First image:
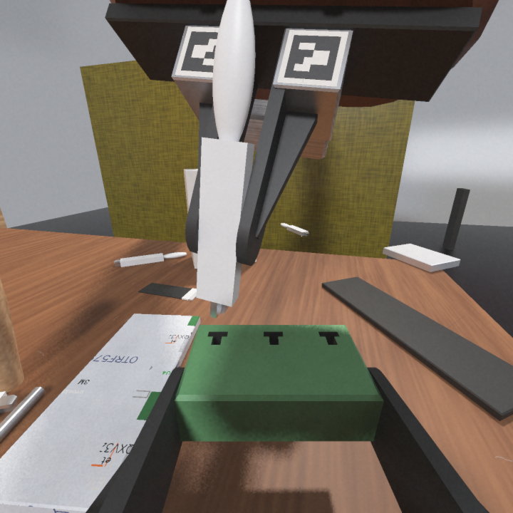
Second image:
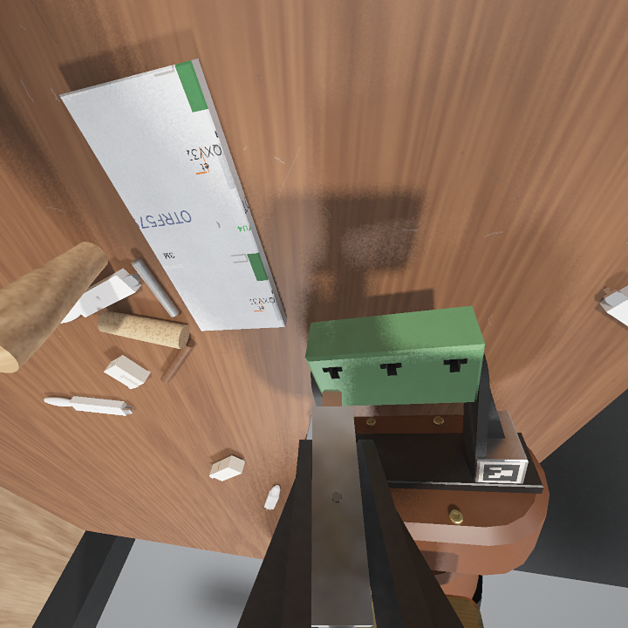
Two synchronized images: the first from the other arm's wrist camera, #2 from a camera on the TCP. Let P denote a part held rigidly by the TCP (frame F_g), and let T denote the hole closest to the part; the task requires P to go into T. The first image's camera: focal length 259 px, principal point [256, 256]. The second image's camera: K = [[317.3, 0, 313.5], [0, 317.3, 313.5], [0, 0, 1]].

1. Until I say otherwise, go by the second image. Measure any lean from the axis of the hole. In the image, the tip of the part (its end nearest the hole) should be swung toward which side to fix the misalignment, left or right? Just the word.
right

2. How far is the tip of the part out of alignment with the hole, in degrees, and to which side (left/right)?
7 degrees, left

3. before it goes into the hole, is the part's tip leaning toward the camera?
no

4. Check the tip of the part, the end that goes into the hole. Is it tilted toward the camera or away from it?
Away from it

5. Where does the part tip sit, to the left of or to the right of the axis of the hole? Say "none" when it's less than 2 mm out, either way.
none

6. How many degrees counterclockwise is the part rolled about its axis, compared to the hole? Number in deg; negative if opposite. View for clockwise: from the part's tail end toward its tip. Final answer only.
-15

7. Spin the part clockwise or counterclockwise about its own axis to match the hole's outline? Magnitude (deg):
Counterclockwise, 15°

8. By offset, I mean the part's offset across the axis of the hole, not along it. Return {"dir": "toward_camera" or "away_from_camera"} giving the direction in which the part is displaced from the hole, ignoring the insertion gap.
{"dir": "toward_camera"}

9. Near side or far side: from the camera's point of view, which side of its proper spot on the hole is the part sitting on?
Near side
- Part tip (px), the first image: [216, 314]
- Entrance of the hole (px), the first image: [217, 338]
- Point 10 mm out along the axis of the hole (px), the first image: [215, 312]
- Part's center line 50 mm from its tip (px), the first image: [228, 142]
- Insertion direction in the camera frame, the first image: [0.00, 0.92, 0.38]
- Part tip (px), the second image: [331, 393]
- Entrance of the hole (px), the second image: [333, 373]
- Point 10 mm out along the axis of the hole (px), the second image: [331, 400]
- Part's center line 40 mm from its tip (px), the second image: [338, 557]
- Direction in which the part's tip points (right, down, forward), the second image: [0.00, -0.69, 0.73]
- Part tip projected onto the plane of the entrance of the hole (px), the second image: [333, 370]
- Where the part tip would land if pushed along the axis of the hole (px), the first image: [218, 335]
